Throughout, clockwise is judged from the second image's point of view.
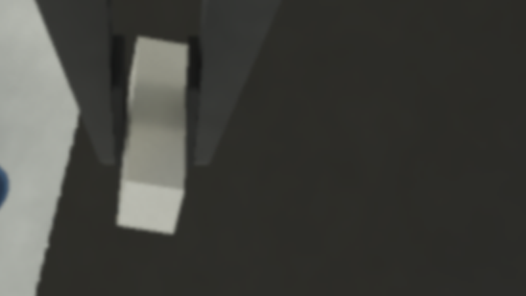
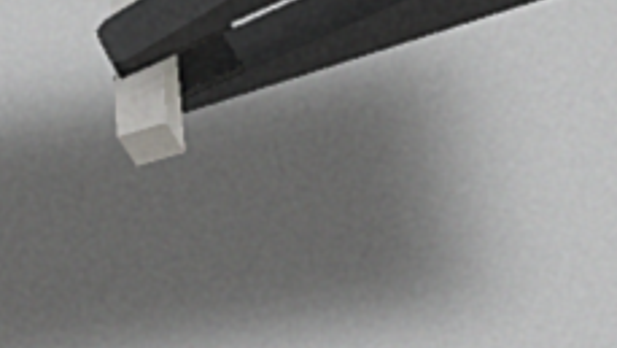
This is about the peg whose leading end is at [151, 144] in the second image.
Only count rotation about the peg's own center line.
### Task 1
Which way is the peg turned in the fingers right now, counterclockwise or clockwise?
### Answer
Counterclockwise
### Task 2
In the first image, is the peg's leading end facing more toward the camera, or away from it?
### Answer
Away
